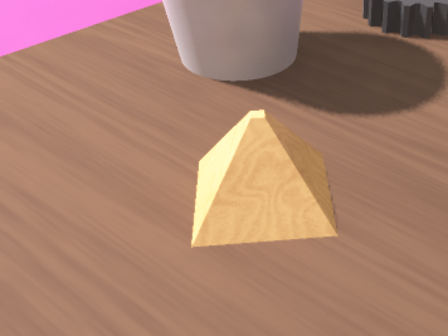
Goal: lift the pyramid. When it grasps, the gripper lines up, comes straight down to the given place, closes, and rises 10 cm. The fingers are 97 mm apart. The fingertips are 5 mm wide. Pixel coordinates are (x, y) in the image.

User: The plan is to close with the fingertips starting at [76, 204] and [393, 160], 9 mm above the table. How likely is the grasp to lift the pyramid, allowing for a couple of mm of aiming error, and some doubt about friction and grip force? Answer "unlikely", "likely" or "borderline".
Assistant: borderline
